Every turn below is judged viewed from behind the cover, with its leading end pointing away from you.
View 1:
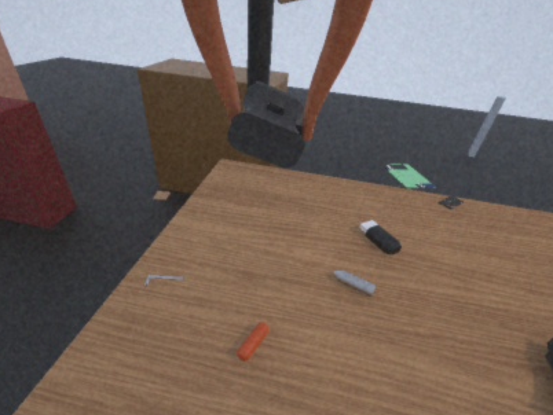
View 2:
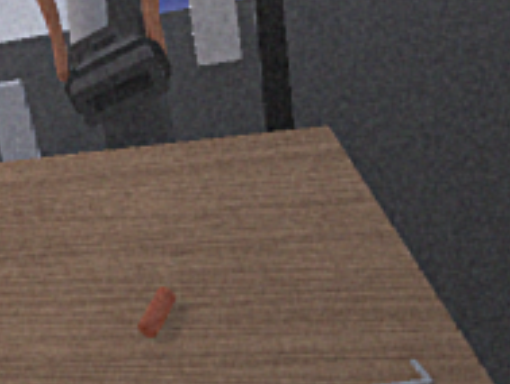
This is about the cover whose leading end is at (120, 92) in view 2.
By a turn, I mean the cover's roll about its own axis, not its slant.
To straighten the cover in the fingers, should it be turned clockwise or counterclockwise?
counterclockwise
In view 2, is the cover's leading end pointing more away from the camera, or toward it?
toward
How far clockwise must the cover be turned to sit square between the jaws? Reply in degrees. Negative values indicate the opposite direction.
-19
